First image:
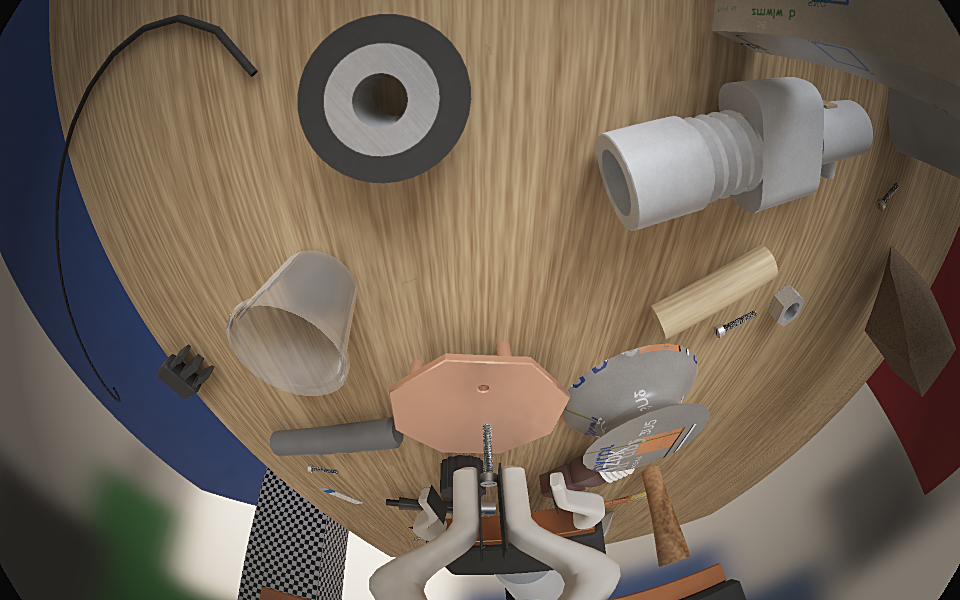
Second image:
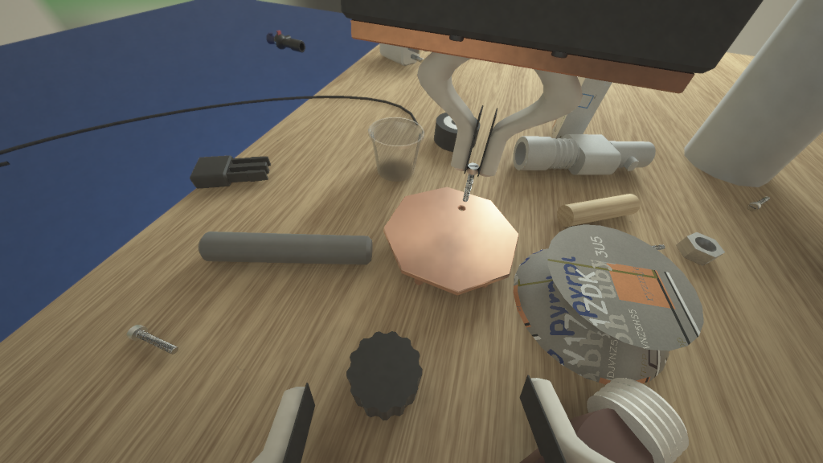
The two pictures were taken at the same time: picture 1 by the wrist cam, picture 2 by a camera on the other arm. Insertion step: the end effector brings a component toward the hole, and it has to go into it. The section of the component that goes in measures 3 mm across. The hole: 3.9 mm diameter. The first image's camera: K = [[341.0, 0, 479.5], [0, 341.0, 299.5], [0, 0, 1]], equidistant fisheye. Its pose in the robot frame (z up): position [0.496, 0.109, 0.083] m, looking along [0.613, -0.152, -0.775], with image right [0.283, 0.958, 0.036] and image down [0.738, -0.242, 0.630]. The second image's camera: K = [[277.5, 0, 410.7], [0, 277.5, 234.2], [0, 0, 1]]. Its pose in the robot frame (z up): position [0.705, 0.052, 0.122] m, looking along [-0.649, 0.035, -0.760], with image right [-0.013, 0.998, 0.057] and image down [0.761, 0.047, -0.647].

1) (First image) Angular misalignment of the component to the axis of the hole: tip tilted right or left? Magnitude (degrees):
1° right

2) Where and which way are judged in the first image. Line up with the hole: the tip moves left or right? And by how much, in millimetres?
0 mm

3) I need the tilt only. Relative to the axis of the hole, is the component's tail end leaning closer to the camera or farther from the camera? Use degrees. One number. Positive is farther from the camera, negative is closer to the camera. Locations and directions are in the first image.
0

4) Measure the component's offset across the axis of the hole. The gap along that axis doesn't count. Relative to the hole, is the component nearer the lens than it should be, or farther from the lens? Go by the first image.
Farther
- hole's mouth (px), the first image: (483, 389)
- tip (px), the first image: (486, 425)
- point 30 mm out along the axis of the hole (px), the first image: (488, 468)
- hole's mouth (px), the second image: (461, 208)
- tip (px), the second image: (465, 200)
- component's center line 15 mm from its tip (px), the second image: (470, 177)
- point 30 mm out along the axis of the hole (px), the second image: (473, 163)
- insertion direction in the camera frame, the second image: [-0.06, 0.65, 0.76]
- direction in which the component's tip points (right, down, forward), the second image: [-0.04, 0.65, 0.76]
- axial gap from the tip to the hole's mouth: 11 mm
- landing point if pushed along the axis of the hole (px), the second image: (461, 215)
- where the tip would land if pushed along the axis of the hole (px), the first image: (485, 398)

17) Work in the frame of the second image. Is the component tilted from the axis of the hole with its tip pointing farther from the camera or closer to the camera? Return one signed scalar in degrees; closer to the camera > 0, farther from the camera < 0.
0
